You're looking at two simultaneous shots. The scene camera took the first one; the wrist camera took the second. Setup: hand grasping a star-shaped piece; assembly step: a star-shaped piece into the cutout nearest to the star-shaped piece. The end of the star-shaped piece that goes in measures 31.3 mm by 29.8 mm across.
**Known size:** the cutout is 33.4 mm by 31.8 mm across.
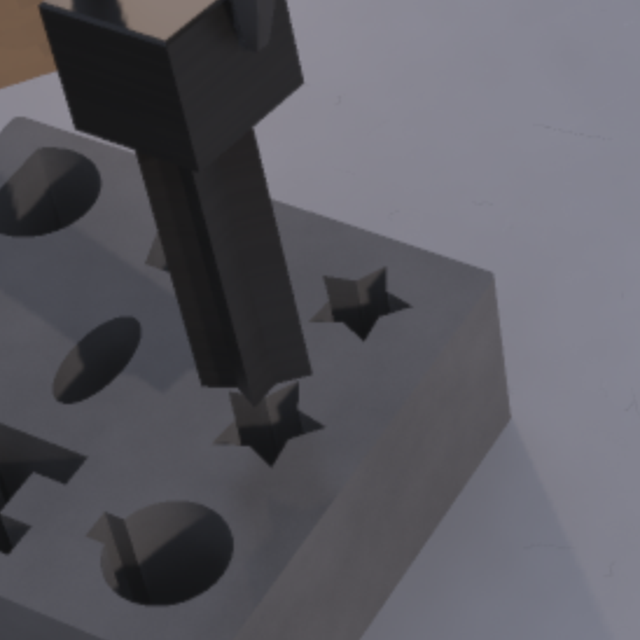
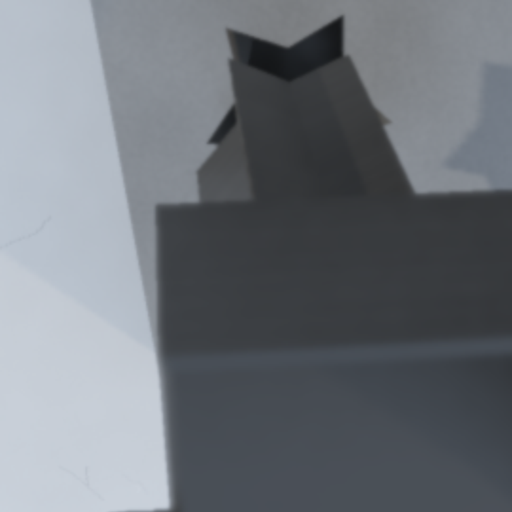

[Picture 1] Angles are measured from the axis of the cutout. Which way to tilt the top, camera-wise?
Toward the camera.
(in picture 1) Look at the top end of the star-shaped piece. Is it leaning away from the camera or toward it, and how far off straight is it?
Away from the camera, 7 degrees
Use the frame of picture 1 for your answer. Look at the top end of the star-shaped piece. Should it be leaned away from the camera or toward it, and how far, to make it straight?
Toward the camera, 7 degrees
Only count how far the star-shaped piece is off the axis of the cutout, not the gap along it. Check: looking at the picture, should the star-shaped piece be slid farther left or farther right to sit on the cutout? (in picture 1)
Farther left
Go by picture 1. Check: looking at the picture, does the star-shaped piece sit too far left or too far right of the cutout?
Too far right
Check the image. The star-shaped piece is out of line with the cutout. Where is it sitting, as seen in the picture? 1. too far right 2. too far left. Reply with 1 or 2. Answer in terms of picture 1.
1
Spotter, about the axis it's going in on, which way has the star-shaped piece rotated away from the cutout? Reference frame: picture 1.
Clockwise
